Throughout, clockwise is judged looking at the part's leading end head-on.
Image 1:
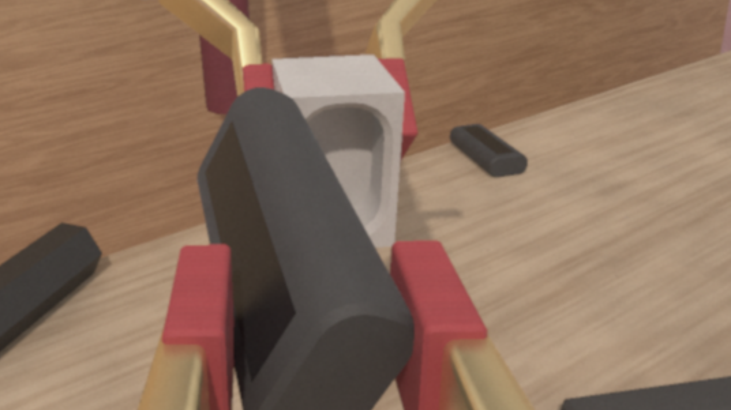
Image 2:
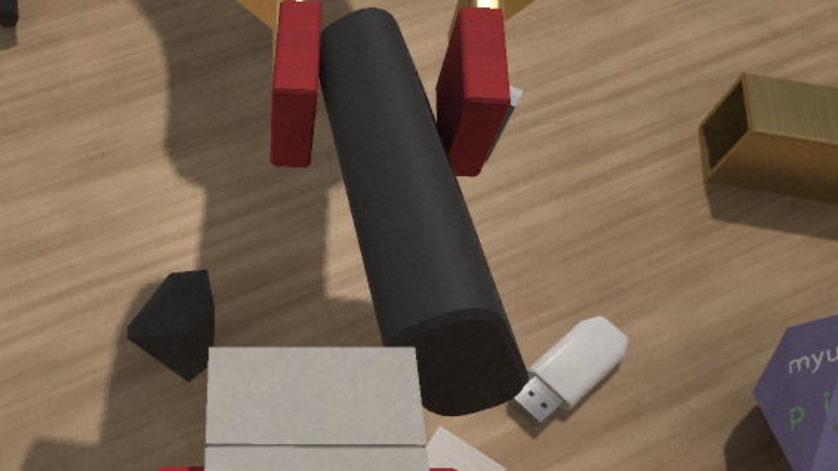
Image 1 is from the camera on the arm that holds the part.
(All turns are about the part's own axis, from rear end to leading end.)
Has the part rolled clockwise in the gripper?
no
